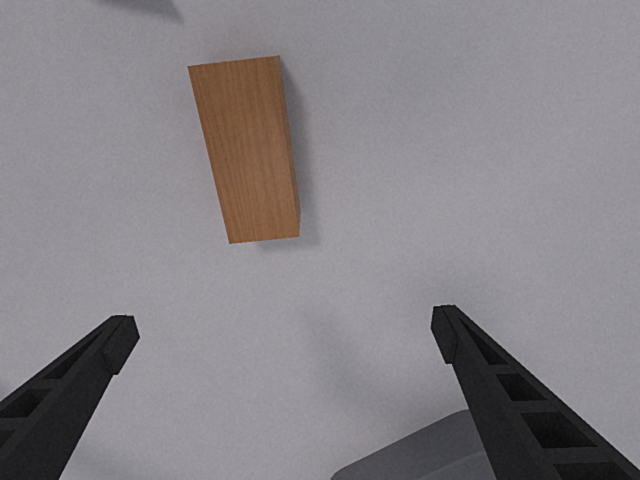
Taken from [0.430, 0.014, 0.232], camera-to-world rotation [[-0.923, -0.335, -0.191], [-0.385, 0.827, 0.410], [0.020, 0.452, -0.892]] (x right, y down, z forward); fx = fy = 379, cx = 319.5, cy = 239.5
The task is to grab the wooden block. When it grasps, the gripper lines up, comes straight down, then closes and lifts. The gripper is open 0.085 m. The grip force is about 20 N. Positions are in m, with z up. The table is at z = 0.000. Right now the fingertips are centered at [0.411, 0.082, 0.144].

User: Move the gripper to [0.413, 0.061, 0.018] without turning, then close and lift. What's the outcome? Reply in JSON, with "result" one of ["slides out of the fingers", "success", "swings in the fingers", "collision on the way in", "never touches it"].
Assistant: {"result": "collision on the way in"}

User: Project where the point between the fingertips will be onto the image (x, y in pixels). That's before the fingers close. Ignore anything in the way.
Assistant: [309, 149]

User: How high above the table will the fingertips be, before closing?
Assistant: 0.018 m
